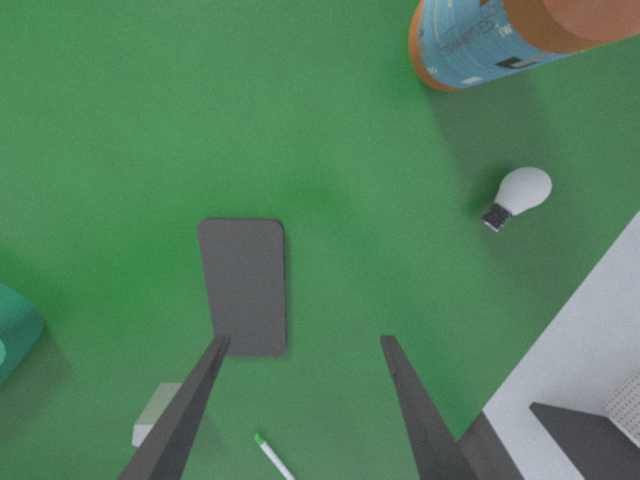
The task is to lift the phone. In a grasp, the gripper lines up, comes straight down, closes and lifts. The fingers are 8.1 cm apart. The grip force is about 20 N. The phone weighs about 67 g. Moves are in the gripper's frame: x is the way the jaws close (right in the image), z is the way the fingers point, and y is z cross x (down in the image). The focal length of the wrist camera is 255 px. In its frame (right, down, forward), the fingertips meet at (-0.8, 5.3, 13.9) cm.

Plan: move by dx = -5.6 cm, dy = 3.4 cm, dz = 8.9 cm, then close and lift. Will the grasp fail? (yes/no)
no

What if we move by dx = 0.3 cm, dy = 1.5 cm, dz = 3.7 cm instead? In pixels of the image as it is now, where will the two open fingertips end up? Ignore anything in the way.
(254, 315) and (369, 315)

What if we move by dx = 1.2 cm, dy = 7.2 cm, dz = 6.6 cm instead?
(276, 345) and (367, 345)
